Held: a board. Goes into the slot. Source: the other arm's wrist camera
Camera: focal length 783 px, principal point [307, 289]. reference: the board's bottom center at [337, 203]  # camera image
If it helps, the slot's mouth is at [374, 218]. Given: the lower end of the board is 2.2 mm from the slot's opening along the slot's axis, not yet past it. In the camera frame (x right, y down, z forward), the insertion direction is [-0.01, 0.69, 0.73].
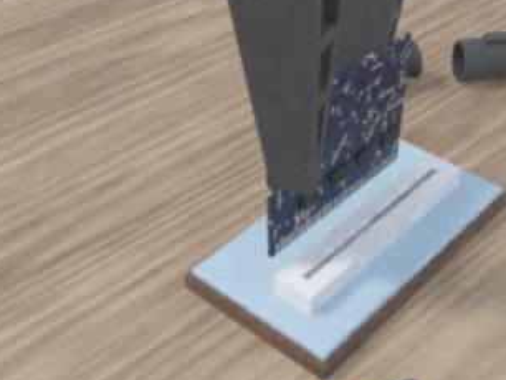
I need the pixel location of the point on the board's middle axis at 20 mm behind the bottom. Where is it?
[340, 148]
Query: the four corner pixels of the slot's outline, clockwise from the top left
[303, 274], [431, 167], [436, 170], [309, 277]
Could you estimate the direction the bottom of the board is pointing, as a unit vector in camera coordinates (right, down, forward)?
[-0.02, 0.74, 0.67]
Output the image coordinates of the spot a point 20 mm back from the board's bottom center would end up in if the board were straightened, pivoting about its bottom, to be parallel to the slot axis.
[340, 151]
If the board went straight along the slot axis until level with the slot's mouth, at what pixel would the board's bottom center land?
[337, 209]
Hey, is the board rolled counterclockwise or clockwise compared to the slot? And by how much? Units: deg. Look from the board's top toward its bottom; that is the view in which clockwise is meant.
3 degrees counterclockwise
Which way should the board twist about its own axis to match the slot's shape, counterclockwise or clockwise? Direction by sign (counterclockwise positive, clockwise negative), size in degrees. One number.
-3
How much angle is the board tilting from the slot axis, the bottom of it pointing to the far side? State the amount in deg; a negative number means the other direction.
-4
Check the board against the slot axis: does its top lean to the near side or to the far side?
Far side
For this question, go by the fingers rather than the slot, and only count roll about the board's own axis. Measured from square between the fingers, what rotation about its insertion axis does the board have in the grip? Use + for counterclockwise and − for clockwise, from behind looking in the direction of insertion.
-15°
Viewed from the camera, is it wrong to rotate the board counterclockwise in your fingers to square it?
No
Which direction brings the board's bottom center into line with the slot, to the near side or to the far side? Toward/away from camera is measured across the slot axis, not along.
Near side
